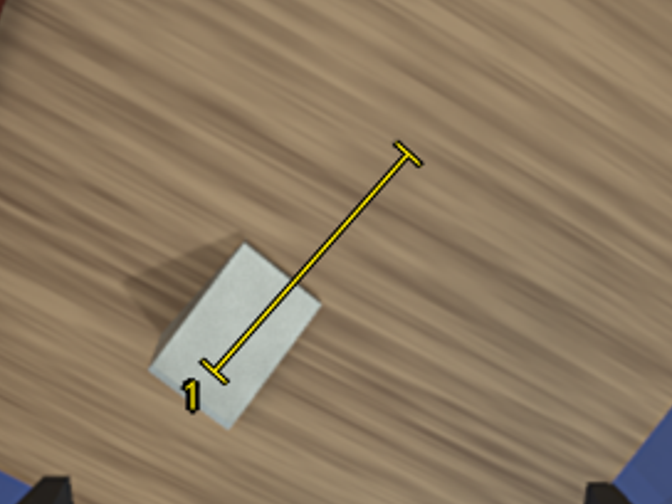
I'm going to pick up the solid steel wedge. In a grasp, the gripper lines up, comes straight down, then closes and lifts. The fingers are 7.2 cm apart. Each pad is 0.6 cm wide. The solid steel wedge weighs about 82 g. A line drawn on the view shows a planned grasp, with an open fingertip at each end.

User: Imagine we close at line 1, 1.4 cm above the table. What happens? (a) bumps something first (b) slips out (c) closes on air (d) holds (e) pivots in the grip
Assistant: a
